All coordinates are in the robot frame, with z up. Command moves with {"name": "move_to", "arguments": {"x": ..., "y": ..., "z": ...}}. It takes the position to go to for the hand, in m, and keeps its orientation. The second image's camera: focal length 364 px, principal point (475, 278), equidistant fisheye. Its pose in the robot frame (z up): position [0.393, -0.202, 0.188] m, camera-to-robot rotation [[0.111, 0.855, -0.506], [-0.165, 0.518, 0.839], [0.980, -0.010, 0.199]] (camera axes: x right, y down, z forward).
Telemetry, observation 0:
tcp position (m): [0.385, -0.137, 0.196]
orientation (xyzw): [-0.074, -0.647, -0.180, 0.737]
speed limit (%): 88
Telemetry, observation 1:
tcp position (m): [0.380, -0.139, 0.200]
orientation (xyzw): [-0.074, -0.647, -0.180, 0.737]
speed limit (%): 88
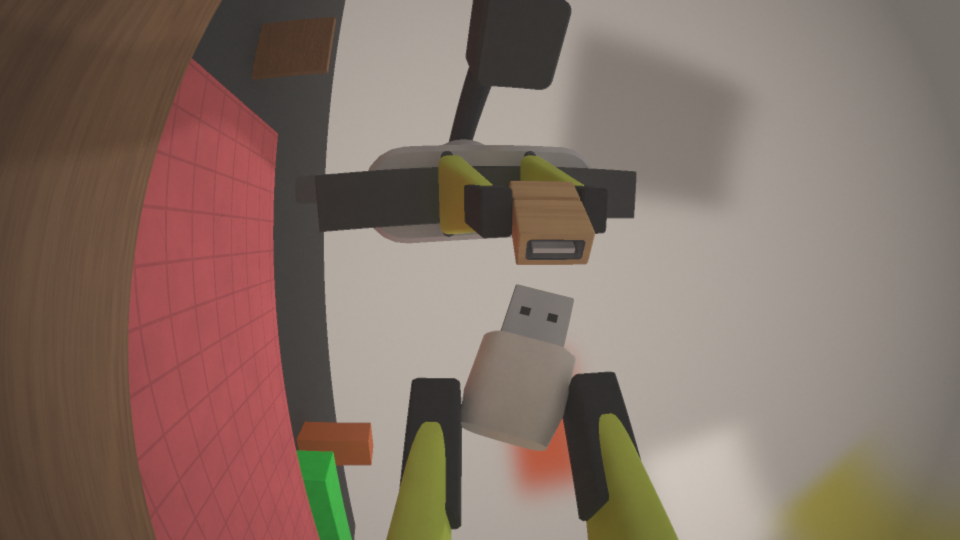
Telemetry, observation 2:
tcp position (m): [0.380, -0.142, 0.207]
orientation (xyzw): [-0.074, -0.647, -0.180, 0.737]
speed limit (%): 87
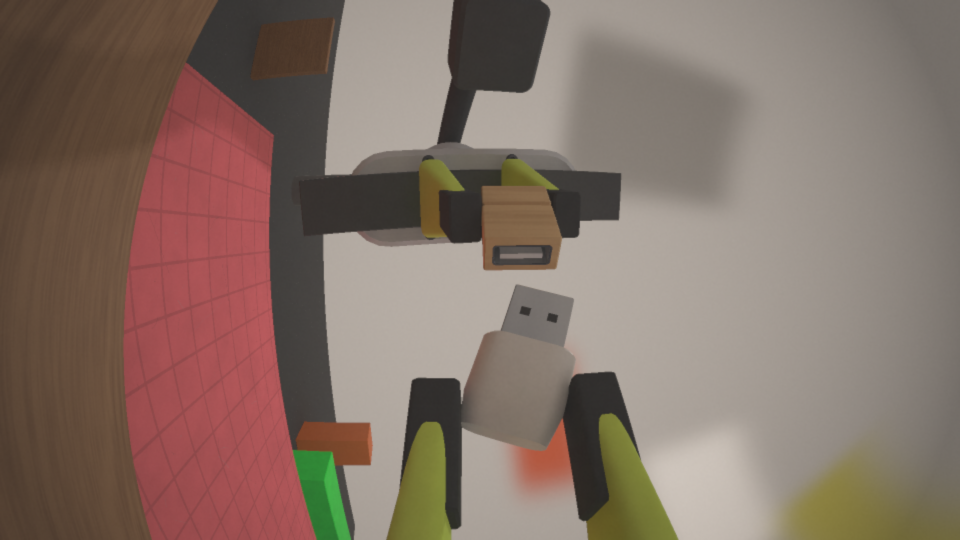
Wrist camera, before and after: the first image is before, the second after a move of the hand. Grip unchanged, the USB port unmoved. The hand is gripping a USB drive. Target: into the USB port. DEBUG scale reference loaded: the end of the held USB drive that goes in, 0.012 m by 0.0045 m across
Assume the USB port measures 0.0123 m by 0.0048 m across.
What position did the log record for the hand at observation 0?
[0.385, -0.137, 0.196]

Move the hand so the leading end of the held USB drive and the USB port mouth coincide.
{"name": "move_to", "arguments": {"x": 0.368, "y": -0.139, "z": 0.205}}
